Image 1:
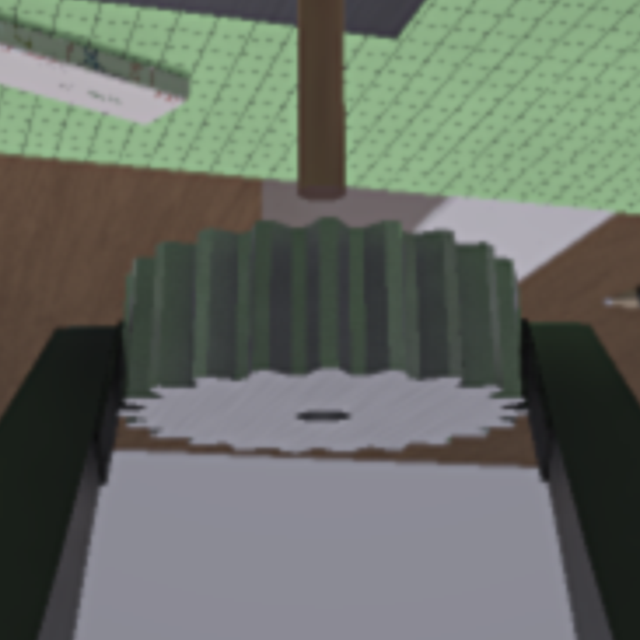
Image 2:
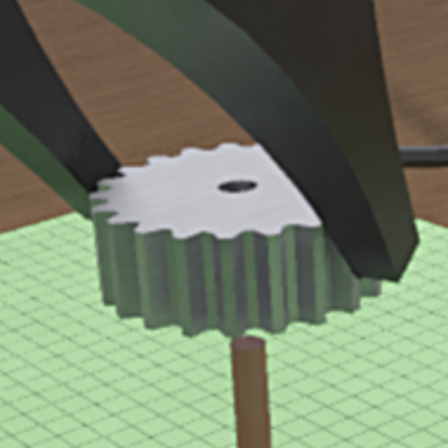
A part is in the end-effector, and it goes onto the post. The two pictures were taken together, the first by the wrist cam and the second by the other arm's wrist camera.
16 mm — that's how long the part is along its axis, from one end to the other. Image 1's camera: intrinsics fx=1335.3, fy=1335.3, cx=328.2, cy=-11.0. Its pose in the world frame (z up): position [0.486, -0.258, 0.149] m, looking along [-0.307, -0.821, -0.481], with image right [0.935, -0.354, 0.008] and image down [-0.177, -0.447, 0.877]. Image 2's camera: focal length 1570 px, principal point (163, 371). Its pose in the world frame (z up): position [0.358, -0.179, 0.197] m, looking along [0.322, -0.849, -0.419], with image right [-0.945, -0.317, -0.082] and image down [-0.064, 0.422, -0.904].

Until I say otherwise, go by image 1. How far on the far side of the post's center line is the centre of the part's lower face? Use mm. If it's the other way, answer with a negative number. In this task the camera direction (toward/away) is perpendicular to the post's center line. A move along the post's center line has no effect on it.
0.0
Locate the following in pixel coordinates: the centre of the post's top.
(322, 193)
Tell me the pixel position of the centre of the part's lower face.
(322, 281)
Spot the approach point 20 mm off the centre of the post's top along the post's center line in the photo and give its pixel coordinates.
(322, 353)
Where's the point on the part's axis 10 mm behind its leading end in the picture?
(322, 364)
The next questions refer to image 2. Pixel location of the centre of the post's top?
(247, 342)
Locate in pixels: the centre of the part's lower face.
(243, 279)
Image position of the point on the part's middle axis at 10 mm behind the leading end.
(239, 221)
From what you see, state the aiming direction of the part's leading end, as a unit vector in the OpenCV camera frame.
[0.08, 0.90, 0.42]
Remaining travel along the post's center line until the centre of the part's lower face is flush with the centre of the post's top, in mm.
11.3 mm
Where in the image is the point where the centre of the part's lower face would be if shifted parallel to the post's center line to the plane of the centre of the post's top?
(247, 342)
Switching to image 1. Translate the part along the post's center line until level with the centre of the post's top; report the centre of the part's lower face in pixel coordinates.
(322, 193)
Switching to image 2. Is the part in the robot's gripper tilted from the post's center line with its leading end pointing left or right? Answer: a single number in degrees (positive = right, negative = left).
0
